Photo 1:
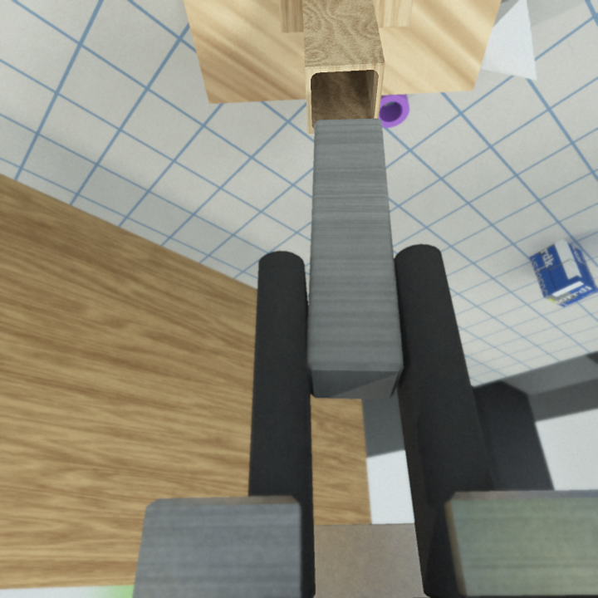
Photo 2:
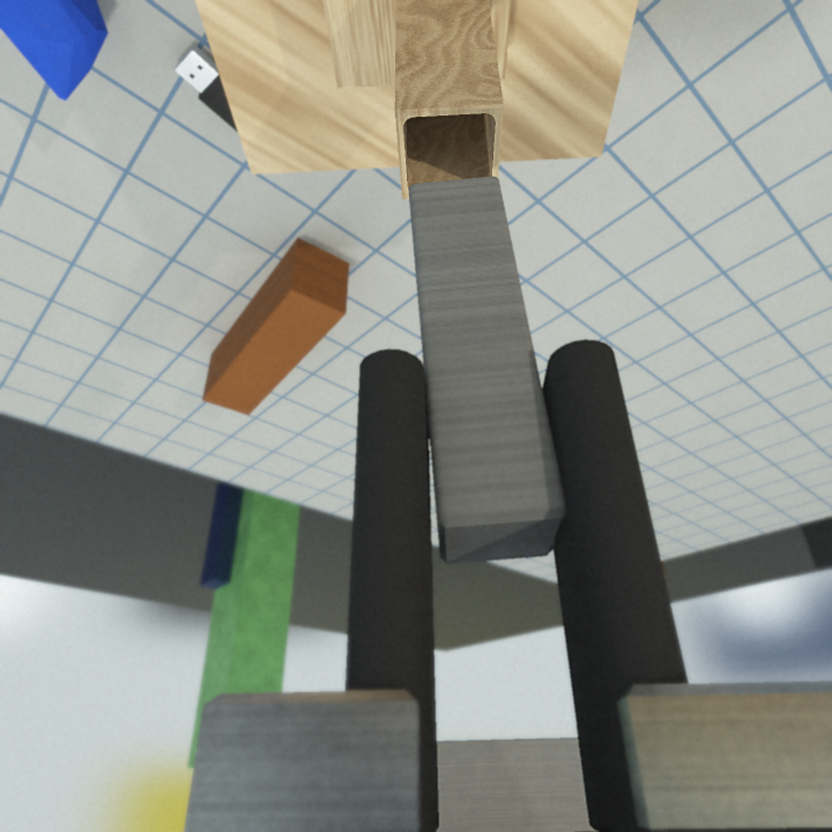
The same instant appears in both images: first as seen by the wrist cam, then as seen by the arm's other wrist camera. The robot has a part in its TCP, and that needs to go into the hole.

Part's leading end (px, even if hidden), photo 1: (347, 144)
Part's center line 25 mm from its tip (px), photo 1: (349, 228)
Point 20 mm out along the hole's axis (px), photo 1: (349, 158)
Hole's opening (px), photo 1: (343, 102)
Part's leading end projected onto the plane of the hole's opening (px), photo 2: (450, 155)
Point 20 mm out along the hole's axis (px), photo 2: (454, 233)
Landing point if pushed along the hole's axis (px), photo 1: (342, 102)
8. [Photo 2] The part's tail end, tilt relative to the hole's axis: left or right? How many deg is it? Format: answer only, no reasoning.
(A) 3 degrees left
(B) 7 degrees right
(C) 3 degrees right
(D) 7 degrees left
C
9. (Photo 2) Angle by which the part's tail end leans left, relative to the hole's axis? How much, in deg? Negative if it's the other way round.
-3
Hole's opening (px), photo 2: (449, 156)
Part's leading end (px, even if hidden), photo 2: (453, 213)
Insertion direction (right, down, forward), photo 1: [-0.01, -0.85, 0.52]
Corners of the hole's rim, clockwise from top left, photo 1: (310, 72), (379, 69), (372, 128), (311, 131)
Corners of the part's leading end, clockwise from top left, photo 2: (413, 184), (493, 177), (490, 239), (417, 245)
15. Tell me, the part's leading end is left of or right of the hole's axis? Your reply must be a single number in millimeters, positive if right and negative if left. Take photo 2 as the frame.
0
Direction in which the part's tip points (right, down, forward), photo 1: [0.04, -0.85, 0.52]
